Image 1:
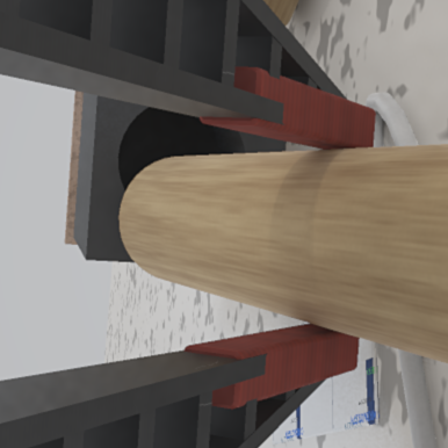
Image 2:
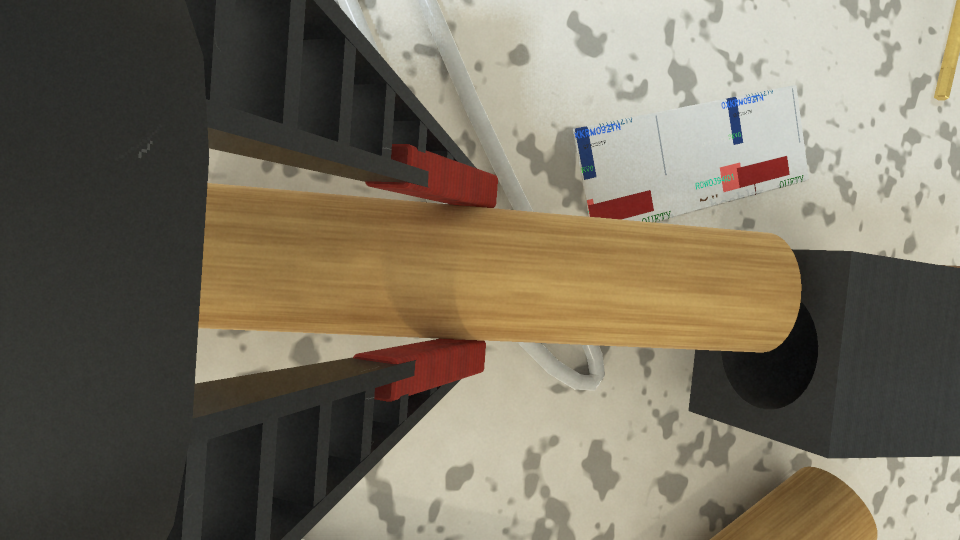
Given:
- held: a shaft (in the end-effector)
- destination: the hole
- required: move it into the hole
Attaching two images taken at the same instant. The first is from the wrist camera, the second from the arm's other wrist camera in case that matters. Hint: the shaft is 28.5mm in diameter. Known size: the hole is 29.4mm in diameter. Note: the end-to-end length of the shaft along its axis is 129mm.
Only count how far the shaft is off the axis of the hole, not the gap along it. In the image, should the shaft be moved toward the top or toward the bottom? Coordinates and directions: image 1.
Top
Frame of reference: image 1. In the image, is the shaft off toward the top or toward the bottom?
Bottom
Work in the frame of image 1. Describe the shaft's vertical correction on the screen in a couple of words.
Move it up
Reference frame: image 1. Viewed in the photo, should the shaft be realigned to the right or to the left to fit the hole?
Right
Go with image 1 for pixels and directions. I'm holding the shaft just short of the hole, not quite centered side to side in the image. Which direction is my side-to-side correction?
Rightward.
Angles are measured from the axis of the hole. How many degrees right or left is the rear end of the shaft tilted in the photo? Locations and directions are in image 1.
11° right.
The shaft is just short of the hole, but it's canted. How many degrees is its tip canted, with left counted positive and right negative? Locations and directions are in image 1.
+11°
